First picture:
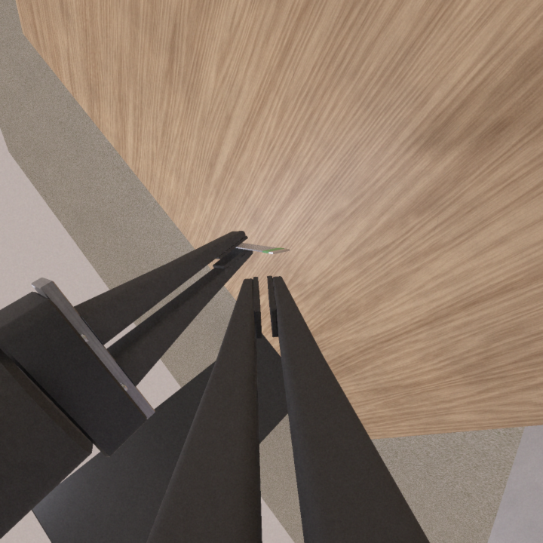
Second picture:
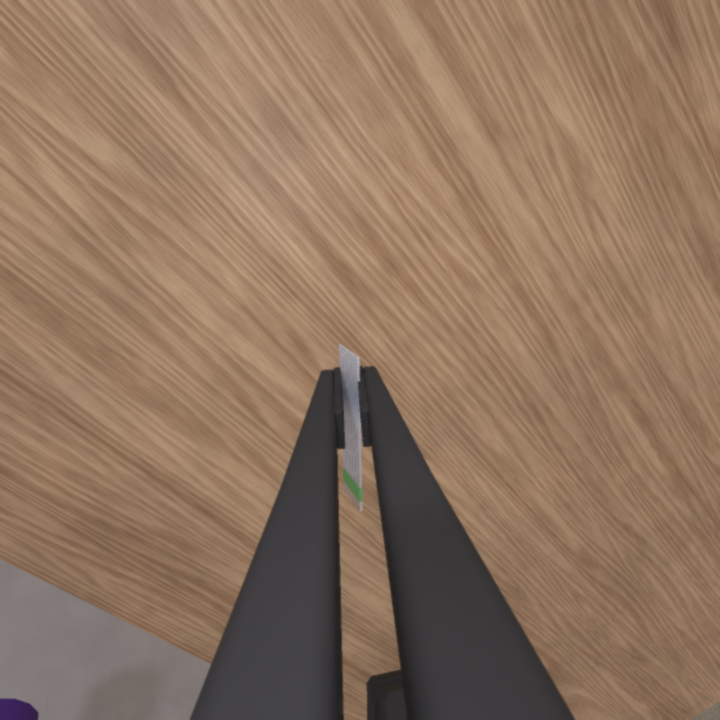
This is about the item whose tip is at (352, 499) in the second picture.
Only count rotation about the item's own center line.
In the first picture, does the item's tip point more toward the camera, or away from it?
Toward
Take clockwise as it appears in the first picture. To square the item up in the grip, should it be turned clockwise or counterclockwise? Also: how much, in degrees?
23 deg counterclockwise
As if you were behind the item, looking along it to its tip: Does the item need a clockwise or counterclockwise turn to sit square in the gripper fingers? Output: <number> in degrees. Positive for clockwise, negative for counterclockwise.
23
